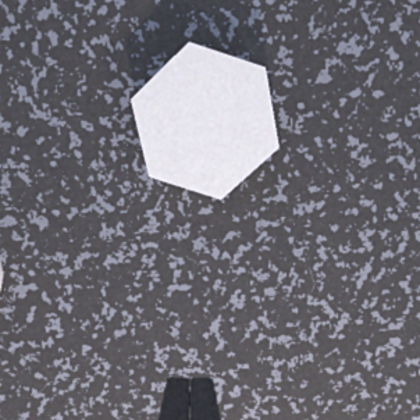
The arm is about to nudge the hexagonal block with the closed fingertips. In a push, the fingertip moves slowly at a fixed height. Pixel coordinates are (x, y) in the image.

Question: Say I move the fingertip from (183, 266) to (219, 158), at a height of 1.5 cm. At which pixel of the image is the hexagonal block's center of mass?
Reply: (204, 124)

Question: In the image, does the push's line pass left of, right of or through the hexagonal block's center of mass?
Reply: Right of it

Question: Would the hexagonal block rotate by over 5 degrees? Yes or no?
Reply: Yes
